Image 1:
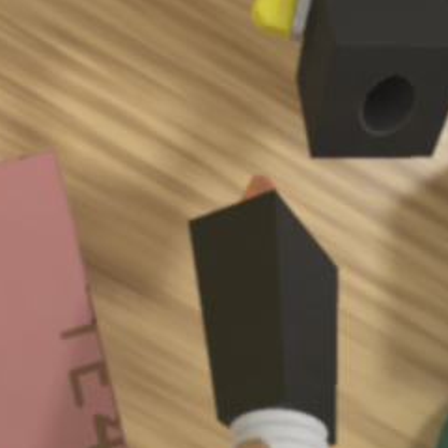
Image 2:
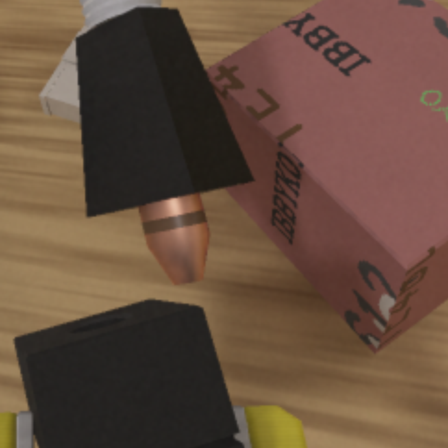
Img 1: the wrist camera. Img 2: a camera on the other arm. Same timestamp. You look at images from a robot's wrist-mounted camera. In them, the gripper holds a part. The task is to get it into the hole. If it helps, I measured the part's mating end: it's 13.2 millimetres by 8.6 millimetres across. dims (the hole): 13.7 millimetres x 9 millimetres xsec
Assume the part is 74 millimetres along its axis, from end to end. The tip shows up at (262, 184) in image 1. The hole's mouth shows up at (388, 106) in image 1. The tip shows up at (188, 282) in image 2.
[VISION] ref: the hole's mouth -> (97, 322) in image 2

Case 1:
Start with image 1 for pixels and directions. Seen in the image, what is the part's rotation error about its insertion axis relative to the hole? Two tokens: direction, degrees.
anticlockwise 33
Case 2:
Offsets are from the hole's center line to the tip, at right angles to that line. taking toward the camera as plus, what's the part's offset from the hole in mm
-14.1 mm
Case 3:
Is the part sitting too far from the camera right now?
Yes
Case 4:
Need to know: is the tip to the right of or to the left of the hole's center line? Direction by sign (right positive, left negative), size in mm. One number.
-25.2
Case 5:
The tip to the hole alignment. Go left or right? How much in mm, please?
Right, 25.2 mm
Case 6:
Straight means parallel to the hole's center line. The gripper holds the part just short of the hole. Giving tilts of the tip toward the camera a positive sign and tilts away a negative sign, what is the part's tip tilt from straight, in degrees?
-2°
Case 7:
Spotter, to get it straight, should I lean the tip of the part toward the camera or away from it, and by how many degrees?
Toward the camera, 2°
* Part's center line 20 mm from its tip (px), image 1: (268, 272)
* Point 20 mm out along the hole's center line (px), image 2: (62, 186)
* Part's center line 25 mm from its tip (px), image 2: (154, 141)
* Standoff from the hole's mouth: 0.3 mm
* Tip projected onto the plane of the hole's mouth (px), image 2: (188, 283)
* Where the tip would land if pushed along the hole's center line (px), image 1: (262, 182)
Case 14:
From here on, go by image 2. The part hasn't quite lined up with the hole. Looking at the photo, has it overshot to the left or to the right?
It has overshot to the right.
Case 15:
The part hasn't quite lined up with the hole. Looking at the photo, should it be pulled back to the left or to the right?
It should be pulled back to the left.
